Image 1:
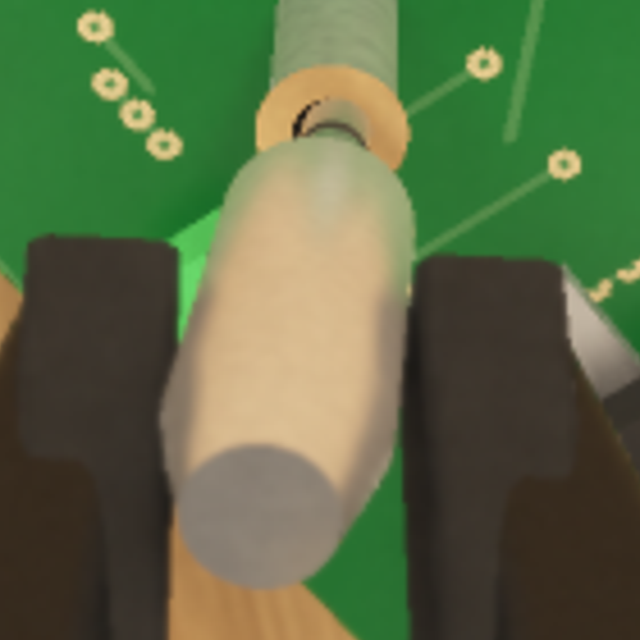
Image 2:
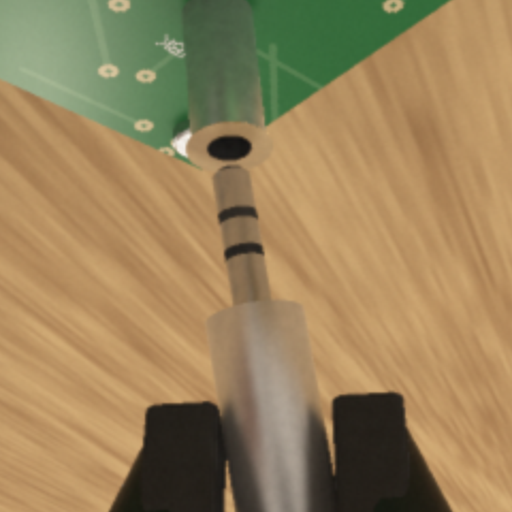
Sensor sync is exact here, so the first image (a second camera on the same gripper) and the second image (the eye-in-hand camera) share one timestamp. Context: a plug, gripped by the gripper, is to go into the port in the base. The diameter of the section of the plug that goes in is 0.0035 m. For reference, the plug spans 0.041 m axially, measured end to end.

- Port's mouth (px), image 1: (332, 133)
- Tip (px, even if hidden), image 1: (337, 127)
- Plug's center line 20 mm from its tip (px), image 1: (307, 279)
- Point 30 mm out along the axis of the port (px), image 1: (316, 489)
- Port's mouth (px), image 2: (229, 148)
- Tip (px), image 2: (230, 170)
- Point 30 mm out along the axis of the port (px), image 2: (259, 461)
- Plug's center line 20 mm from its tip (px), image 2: (266, 382)
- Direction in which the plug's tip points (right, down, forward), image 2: [-0.18, -0.96, 0.22]
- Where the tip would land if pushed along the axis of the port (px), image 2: (228, 156)
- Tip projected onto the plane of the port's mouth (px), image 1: (338, 112)

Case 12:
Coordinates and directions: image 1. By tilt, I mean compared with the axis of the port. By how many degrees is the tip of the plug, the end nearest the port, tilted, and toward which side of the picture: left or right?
3° to the right

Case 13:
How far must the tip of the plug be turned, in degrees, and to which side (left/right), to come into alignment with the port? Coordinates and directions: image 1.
3 degrees, left

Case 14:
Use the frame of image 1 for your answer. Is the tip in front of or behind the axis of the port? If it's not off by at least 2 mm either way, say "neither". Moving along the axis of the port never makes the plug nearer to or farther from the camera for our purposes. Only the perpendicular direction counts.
neither

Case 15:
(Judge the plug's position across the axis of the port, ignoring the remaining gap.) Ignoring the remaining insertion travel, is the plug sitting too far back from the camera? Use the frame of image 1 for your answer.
No.

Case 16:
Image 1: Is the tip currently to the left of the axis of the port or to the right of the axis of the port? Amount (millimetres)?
0 mm

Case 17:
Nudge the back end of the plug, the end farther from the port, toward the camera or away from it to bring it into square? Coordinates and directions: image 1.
Away from it
